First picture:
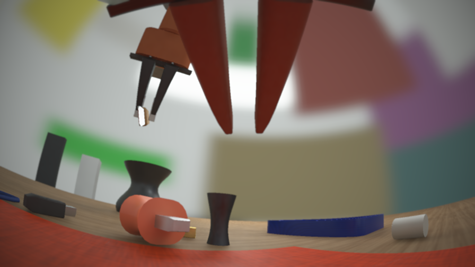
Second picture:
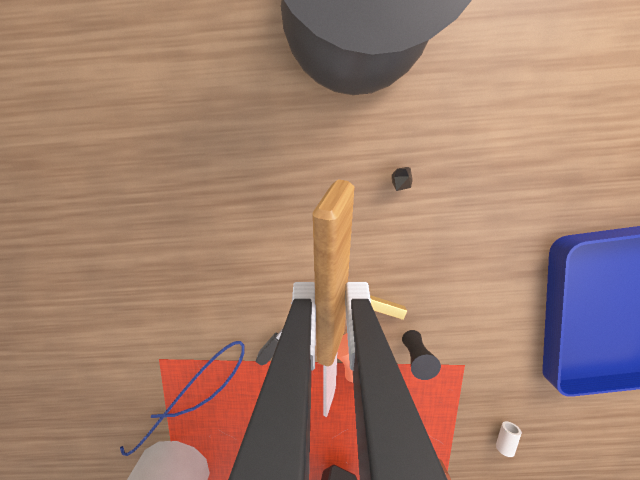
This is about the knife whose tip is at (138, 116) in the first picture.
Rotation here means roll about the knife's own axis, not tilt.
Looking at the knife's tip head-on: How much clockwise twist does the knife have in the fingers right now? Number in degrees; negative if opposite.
-19.6

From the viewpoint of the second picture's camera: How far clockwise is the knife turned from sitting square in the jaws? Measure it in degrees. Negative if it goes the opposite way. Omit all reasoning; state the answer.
19.6

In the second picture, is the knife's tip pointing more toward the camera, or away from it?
Away
